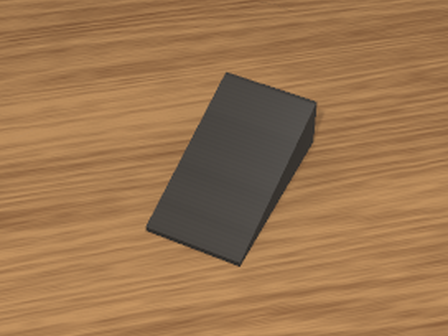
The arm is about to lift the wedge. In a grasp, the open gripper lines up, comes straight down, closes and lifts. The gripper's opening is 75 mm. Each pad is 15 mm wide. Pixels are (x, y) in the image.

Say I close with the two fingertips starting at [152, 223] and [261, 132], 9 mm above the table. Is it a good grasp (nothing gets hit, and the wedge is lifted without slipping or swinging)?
No
